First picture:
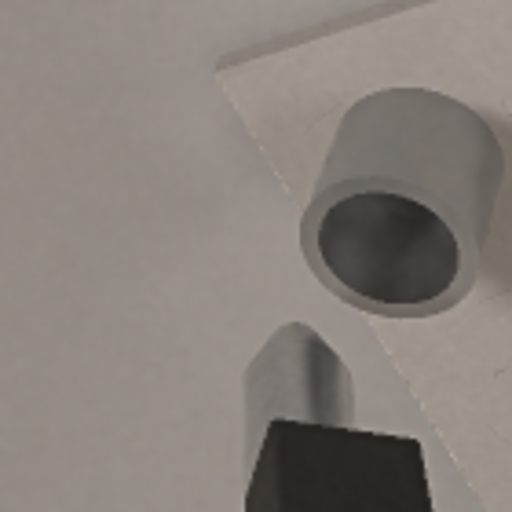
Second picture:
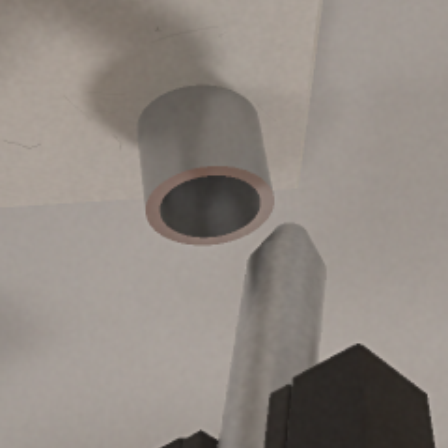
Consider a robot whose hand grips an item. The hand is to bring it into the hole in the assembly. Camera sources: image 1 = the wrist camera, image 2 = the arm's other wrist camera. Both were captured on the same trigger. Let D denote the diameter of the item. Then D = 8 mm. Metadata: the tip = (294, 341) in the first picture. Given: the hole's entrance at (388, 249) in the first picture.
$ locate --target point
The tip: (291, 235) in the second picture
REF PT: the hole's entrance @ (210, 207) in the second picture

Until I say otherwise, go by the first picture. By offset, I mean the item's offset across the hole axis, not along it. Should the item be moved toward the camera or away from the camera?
toward the camera

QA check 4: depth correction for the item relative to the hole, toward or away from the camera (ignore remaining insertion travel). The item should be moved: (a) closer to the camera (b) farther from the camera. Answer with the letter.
a

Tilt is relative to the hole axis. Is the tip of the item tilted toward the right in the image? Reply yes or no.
no

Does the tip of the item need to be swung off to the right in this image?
Yes.

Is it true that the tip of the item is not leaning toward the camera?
Yes

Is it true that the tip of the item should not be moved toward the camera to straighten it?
No

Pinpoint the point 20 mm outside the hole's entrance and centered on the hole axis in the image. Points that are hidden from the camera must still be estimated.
(323, 446)

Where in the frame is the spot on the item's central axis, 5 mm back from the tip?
(296, 388)

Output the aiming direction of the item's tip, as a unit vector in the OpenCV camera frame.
[0.01, -0.52, 0.85]

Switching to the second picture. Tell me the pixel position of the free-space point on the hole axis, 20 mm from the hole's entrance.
(235, 374)

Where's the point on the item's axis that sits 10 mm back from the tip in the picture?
(281, 311)

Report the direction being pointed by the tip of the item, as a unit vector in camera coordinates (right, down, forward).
[0.02, -0.77, 0.64]

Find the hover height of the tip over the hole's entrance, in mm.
6

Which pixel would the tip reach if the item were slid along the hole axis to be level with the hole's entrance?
(282, 191)

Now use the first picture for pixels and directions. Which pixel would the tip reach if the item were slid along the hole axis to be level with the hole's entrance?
(313, 290)

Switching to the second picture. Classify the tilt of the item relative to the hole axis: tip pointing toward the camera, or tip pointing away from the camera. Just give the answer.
away

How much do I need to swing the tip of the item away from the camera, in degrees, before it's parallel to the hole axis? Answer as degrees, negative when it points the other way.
-8
